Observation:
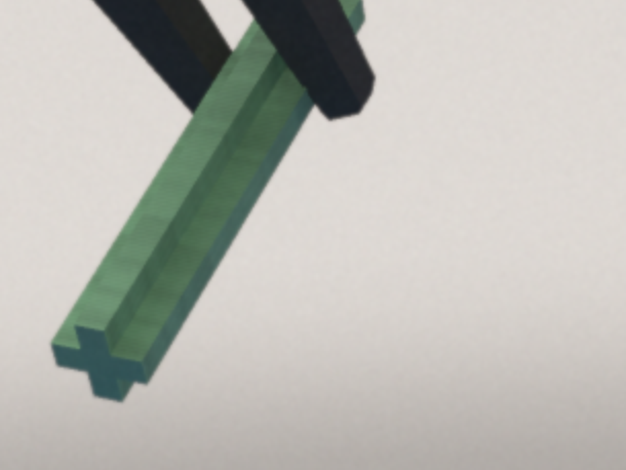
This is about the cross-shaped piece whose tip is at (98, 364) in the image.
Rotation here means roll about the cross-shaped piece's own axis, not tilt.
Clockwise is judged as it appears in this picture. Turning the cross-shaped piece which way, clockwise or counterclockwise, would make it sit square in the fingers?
Counterclockwise
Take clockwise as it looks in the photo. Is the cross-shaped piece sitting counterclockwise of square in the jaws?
No
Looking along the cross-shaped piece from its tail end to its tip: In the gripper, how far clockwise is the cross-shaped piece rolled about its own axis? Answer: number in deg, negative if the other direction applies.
-24.8
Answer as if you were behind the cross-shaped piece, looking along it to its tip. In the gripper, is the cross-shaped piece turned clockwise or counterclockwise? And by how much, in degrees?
Counterclockwise, 24.8°
